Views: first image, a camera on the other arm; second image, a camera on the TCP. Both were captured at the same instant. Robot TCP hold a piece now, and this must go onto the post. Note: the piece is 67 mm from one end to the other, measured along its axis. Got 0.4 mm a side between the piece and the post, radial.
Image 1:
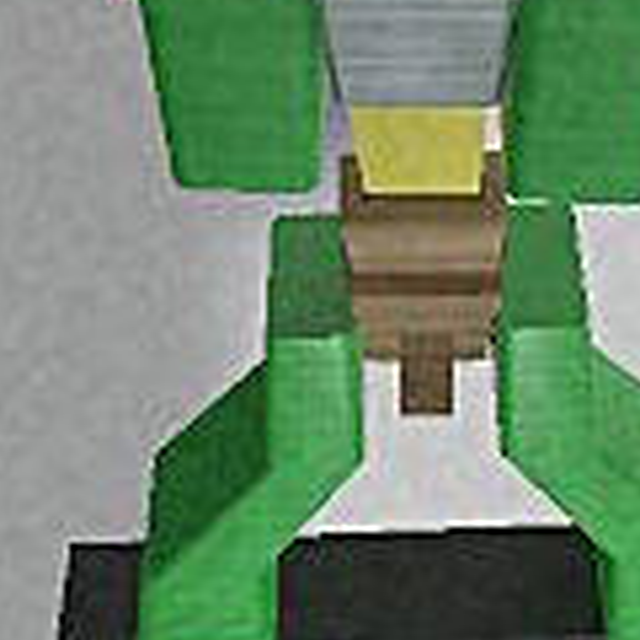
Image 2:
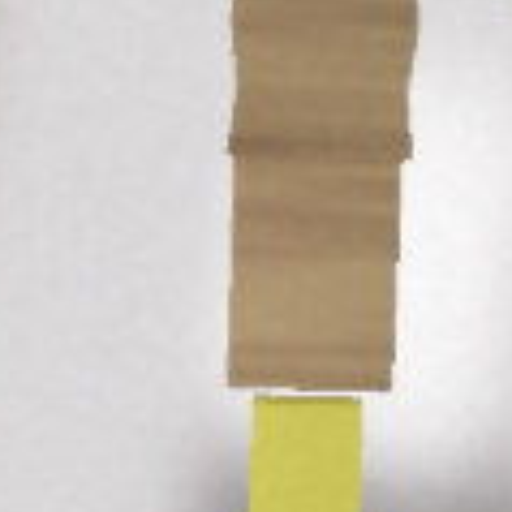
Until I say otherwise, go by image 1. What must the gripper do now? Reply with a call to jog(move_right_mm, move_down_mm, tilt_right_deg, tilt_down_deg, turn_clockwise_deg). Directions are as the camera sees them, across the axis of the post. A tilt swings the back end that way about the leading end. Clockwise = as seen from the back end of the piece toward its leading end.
jog(0.0, -0.1, 0, 0, 0)
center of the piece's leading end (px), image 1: [422, 188]
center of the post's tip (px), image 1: [422, 183]
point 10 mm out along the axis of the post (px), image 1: [423, 211]
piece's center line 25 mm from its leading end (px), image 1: [424, 251]
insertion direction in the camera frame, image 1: [0.00, -0.04, -1.00]
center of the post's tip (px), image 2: [308, 396]
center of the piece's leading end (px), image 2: [308, 384]
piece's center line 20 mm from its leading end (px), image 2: [317, 145]
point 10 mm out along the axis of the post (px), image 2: [312, 278]
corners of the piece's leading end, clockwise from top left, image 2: [227, 376], [386, 380], [394, 393], [225, 389]
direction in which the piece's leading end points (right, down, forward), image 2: [-0.04, 1.00, 0.09]
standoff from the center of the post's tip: 1.0 mm
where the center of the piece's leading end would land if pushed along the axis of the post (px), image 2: [308, 397]
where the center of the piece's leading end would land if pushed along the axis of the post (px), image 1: [422, 185]
